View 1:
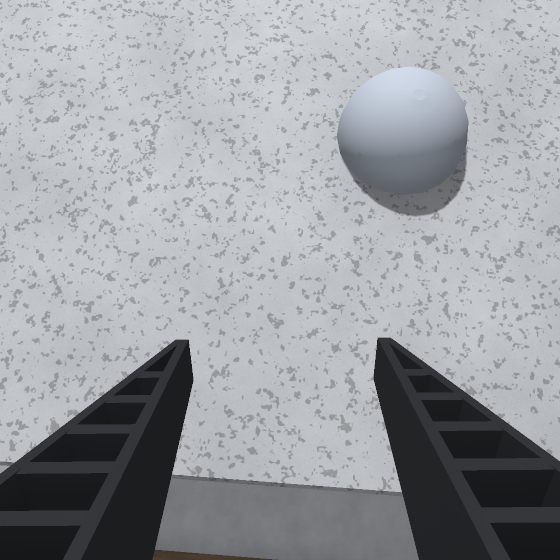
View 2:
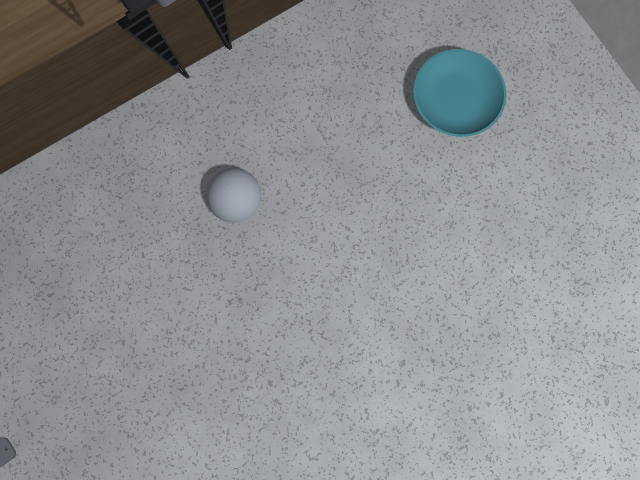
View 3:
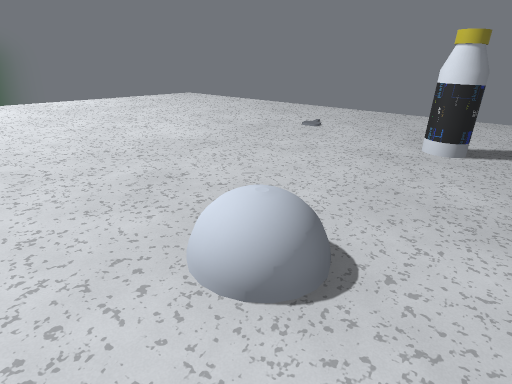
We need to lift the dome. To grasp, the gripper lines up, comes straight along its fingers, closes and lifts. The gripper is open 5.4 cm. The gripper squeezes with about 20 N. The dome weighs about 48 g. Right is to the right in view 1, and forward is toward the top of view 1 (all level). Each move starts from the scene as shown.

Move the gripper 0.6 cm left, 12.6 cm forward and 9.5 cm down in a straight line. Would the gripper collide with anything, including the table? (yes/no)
yes

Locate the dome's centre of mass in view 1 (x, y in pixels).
(406, 122)

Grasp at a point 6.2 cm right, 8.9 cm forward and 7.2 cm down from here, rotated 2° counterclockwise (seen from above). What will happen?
A finger hits the table on the way in.
